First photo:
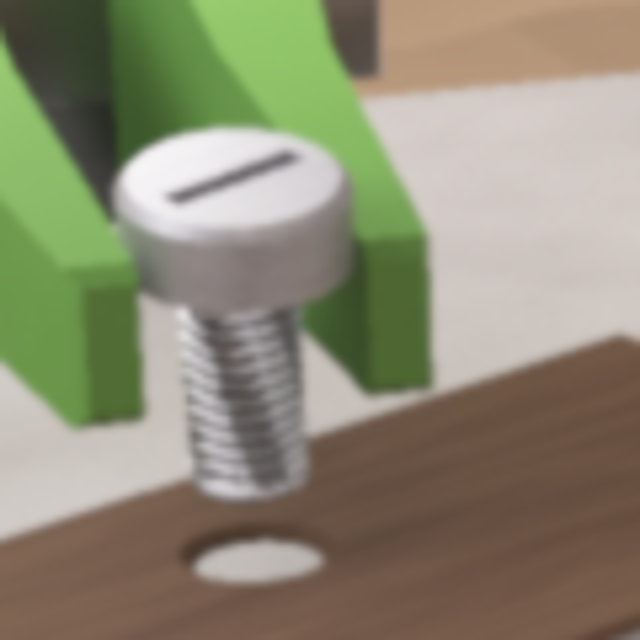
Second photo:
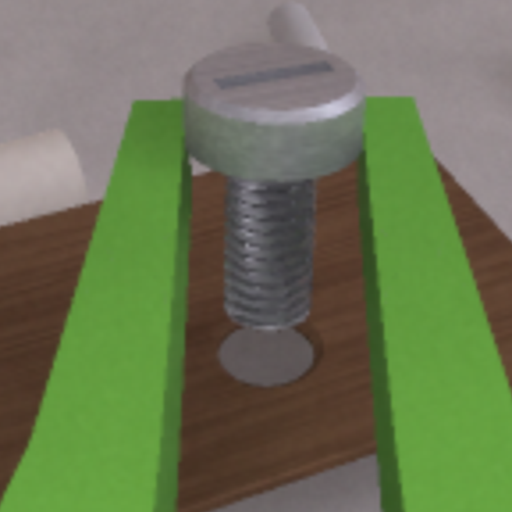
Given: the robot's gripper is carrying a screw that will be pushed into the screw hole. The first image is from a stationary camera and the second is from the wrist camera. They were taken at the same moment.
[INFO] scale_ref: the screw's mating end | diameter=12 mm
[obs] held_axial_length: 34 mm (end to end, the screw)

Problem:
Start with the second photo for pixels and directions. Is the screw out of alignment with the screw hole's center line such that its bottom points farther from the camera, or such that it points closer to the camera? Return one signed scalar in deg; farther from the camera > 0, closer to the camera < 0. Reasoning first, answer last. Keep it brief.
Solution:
If it were straight, the screw would be seen about 48° from end-on
It's seen about 57° from end-on
Its rear end leans 57 - 48 = 9° farther from the camera, so its bottom points closer to the camera
Answer: -9
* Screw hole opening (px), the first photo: (257, 551)
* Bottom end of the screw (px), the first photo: (249, 476)
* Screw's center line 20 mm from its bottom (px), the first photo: (240, 302)
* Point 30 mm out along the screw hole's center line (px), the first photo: (237, 271)
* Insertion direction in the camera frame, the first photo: [-0.02, 0.91, 0.41]
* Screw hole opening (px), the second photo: (266, 346)
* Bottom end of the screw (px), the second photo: (267, 308)
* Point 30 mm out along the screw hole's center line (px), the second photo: (269, 167)
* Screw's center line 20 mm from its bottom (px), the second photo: (271, 173)
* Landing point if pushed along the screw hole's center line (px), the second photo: (266, 352)
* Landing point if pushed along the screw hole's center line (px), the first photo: (254, 547)
